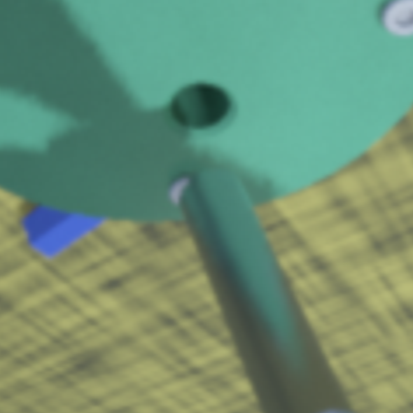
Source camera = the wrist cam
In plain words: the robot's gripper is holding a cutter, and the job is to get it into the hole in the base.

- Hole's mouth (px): (200, 110)
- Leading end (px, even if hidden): (209, 191)
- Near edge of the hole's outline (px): (199, 87)
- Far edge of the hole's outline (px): (201, 133)
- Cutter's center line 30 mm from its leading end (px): (285, 365)
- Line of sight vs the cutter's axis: 40°
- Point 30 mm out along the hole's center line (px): (211, 280)
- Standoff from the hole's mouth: 15.5 mm
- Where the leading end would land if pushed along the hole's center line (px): (204, 112)
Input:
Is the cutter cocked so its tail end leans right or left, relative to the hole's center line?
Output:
Right
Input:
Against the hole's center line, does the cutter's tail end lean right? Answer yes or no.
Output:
Yes
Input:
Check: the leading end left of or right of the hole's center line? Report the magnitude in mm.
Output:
Right, 0.6 mm
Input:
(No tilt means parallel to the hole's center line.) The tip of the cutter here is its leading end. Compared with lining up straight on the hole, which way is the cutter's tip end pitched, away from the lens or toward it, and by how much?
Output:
Away from the lens, 7°
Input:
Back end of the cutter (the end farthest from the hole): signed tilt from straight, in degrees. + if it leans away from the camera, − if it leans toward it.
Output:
-7°
